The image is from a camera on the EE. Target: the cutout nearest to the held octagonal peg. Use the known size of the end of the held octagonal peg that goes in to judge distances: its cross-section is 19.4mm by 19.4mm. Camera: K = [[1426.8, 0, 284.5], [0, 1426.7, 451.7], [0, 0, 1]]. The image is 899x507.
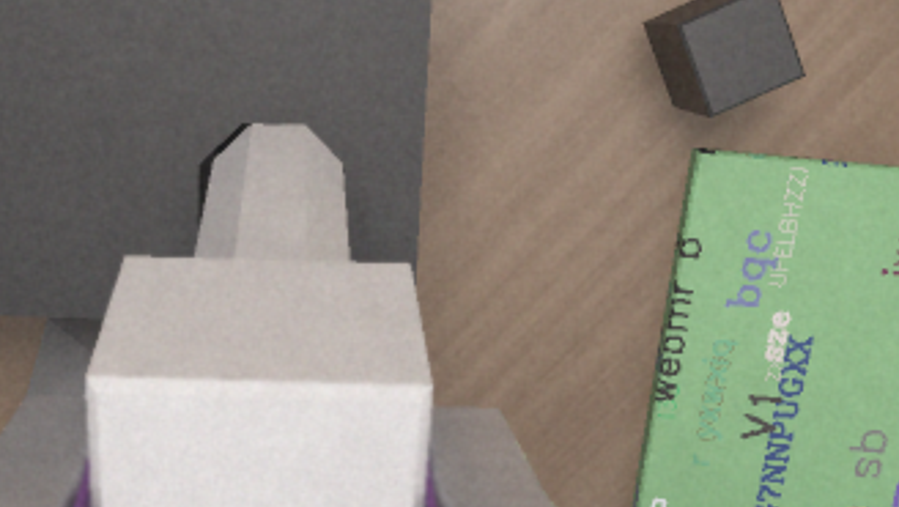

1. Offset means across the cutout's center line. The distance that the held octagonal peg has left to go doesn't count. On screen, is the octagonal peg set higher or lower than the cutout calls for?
higher
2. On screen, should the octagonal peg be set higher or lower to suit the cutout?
lower
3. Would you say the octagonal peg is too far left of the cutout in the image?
No
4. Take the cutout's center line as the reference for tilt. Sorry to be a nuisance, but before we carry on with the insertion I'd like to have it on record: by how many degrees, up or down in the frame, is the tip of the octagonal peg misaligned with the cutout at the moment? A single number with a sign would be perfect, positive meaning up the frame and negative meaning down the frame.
+11°
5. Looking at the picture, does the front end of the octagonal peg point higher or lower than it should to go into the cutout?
higher
